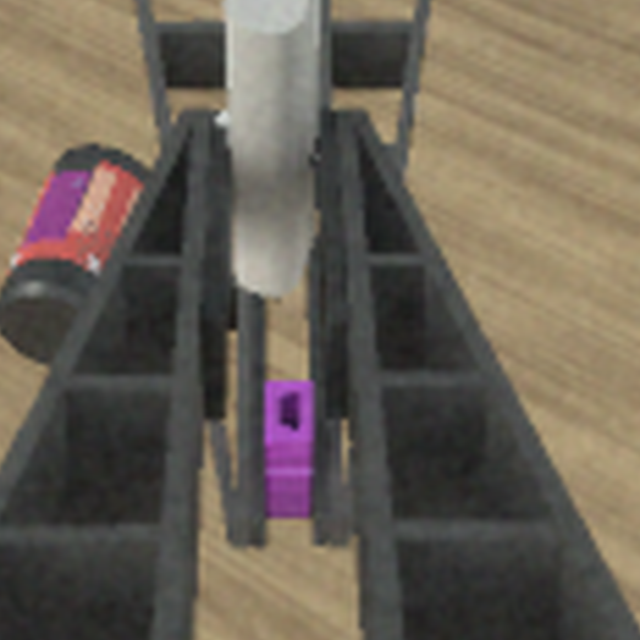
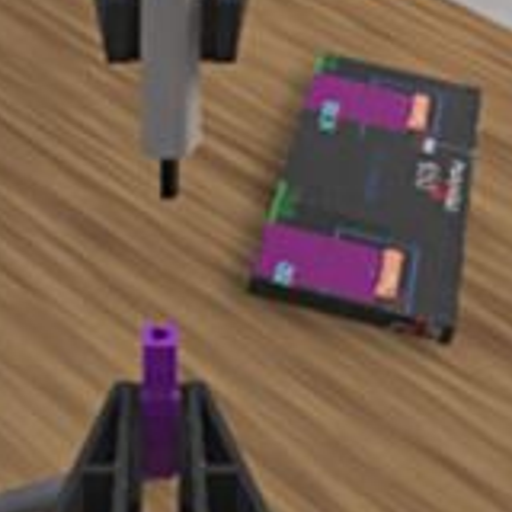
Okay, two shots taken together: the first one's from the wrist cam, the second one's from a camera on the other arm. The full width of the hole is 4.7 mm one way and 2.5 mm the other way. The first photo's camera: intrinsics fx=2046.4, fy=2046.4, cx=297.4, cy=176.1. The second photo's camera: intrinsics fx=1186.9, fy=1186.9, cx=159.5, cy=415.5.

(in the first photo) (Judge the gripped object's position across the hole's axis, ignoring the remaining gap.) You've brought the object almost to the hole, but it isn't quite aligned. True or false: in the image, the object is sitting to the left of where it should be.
True
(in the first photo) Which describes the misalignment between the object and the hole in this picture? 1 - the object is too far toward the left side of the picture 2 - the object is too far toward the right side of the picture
1
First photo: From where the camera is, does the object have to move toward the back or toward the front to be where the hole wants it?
front
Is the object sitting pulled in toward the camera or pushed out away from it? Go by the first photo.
Pushed out away from the camera, 3.7 mm.
